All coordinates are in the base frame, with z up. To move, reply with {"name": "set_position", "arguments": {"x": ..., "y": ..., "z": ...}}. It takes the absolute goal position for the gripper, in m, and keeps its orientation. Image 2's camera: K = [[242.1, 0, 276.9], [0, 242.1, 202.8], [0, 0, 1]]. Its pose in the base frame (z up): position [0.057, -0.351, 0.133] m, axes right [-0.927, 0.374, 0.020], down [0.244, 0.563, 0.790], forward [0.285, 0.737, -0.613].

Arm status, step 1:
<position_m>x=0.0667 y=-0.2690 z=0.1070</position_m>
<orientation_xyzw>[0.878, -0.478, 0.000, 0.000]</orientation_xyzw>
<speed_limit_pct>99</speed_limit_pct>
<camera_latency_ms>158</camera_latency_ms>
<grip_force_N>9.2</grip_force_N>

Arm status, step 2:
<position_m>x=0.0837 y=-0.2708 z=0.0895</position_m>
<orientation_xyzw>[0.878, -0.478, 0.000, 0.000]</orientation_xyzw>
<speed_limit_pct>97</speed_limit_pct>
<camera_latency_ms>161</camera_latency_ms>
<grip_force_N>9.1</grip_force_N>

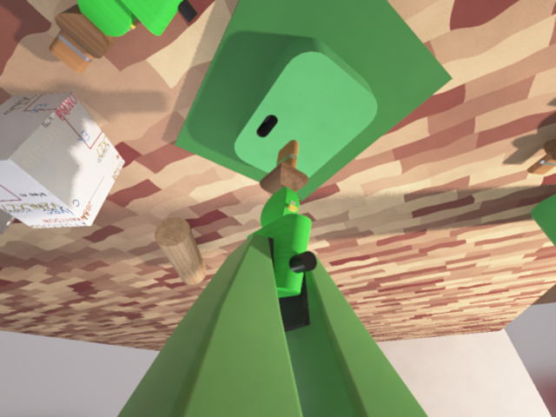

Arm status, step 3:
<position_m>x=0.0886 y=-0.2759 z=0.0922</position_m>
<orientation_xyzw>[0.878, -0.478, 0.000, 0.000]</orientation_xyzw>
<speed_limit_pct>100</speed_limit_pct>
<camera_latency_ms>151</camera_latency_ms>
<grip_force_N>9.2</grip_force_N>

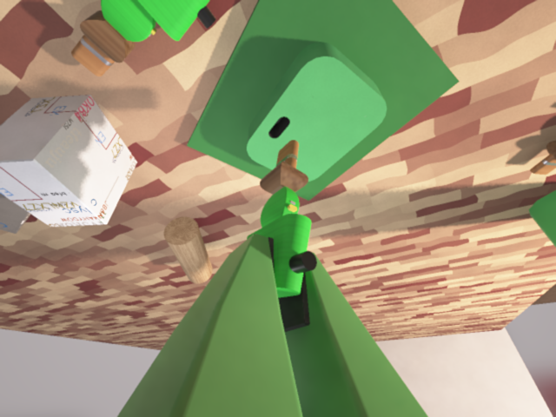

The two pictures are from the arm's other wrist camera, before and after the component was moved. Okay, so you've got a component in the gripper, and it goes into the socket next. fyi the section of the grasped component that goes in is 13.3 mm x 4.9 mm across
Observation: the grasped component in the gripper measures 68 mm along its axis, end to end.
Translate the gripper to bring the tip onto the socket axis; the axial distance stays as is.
{"name": "set_position", "arguments": {"x": 0.0930, "y": -0.2757, "z": 0.0922}}
